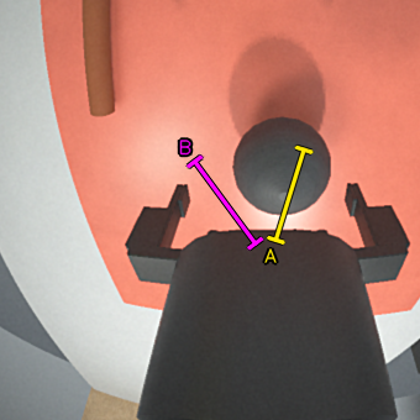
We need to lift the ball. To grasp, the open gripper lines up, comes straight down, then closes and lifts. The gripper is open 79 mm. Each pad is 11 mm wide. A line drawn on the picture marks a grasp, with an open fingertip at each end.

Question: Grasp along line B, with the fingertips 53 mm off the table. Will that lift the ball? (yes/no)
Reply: no
